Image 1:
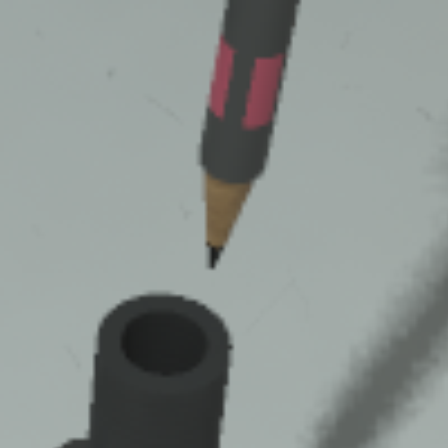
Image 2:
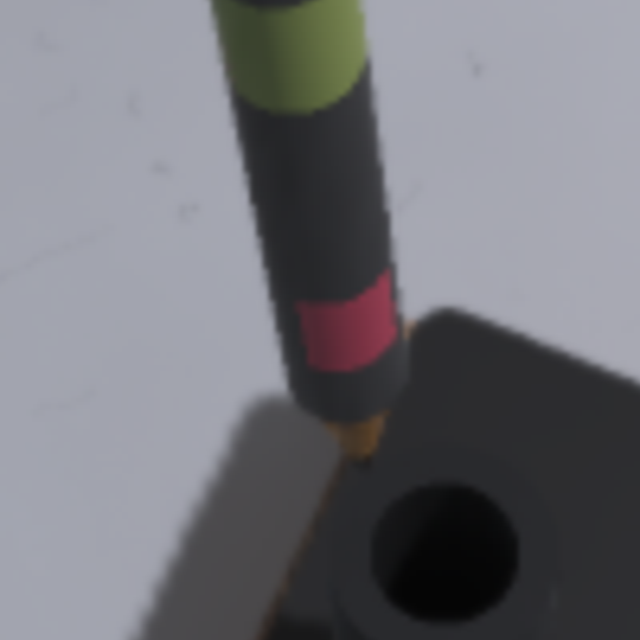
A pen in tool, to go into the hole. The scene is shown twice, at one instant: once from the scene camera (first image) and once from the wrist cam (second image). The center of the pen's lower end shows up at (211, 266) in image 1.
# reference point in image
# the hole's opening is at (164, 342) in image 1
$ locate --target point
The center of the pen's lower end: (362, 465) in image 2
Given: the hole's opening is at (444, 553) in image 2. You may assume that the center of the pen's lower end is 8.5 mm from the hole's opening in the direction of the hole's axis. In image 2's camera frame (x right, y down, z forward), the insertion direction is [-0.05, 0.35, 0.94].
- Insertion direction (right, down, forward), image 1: [-0.08, 0.68, 0.73]
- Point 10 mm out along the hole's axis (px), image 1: (171, 281)
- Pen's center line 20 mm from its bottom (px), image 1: (237, 134)
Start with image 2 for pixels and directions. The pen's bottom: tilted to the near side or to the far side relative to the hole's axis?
Near side
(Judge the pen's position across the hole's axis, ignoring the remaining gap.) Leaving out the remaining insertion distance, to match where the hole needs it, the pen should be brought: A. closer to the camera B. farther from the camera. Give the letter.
A
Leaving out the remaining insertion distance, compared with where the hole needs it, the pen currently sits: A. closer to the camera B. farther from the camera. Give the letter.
B
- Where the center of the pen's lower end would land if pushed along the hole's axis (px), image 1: (205, 318)
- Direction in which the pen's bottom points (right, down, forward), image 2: [-0.01, 0.39, 0.92]
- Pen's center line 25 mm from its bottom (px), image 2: (336, 309)
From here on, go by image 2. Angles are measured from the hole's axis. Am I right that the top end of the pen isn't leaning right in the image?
Yes
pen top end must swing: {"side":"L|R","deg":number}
{"side":"R","deg":3}
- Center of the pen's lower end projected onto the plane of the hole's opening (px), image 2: (363, 507)
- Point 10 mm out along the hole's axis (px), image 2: (445, 505)
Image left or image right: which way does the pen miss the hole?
Image left
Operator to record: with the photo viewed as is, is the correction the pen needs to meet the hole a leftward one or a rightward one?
Rightward
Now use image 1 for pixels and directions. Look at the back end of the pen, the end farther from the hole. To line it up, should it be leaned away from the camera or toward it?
Toward it
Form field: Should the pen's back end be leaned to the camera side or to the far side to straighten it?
The back end should be leaned 2° to the camera side.
